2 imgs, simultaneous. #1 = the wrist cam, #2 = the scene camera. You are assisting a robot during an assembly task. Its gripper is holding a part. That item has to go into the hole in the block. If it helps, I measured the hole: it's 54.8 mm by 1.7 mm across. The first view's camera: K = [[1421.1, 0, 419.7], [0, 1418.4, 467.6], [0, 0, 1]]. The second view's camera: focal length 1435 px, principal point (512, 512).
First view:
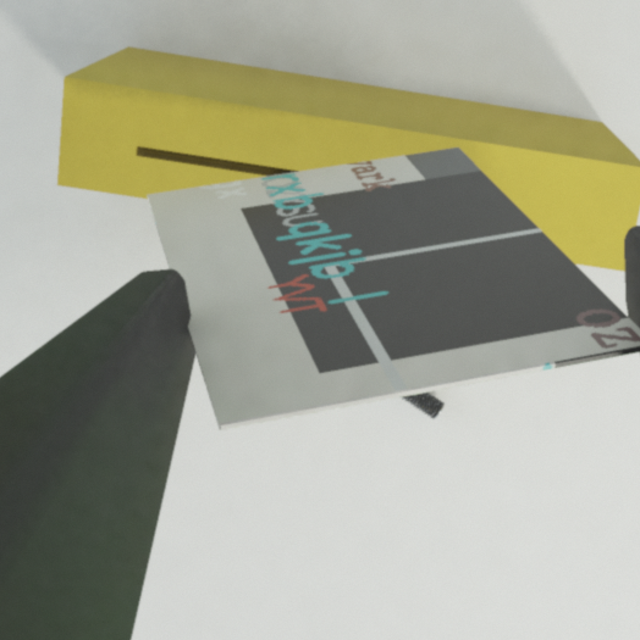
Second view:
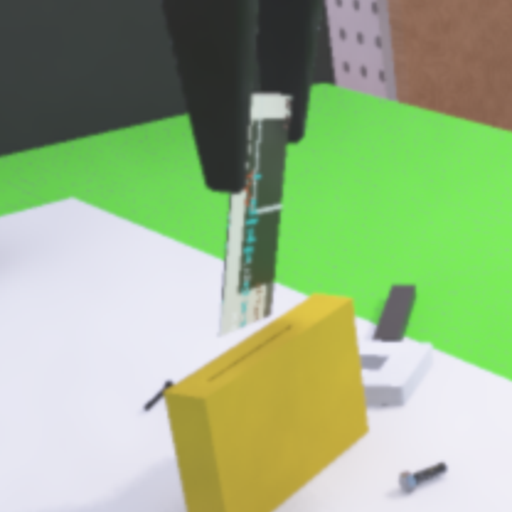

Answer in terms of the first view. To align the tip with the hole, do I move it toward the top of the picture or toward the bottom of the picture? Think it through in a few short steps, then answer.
Tip at (305, 172), hole at (291, 174)
Gap along the axis ≈ 9.6 mm
Pushed straight in, it lands at (309, 163)
Its miss has a component of 11.3 px toward the top of the picture
Scale that way ≈ 5.7 px/mm
Offset = 11.3 / 5.7 = 2.0 mm
So: Down

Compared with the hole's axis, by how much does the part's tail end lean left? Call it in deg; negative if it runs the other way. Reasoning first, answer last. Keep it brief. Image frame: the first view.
Tip at (305, 172)
50 mm back along its center line: (373, 278)
If it were straight, that would be at (283, 233)
The difference has a component of 88.9 px right
At about 7.2 px/mm, that's 88.9 / 7.2 = 12.3 mm
Its tail end leans asin(12.3 / 50) = 14° that way, so its tip points left
So: -14

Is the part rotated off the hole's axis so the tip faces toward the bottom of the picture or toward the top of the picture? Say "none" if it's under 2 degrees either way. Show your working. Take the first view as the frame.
Tip at (305, 172)
50 mm back along its center line: (373, 278)
If it were straight, that would be at (283, 233)
The difference has a component of 48.2 px toward the bottom of the picture
At about 7.09 px/mm, that's 48.2 / 7.09 = 6.8 mm
Its tail end leans asin(6.8 / 50) = 8° that way, so its tip points toward the top of the picture
So: Up

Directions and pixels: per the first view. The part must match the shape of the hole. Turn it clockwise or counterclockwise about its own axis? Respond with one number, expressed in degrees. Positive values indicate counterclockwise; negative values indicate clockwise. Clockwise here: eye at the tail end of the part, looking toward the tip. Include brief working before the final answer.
Across its tip, its midline runs from (155, 195) to (450, 150)
Matched to the hole, that would run from (154, 158) to (448, 185)
So it's rolled about 14° counterclockwise
So: -14
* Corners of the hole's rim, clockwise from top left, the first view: (140, 146), (441, 193), (440, 202), (139, 156)
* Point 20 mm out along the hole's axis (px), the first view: (282, 195)
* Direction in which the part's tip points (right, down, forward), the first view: [-0.26, -0.47, 0.84]
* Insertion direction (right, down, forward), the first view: [-0.01, -0.36, 0.93]
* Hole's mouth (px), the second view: (250, 352)
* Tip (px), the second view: (246, 325)
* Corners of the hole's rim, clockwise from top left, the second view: (207, 380), (287, 326), (291, 327), (211, 380)
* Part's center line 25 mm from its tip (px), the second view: (251, 261)
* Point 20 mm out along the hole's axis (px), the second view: (242, 303)
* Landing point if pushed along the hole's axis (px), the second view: (249, 349)
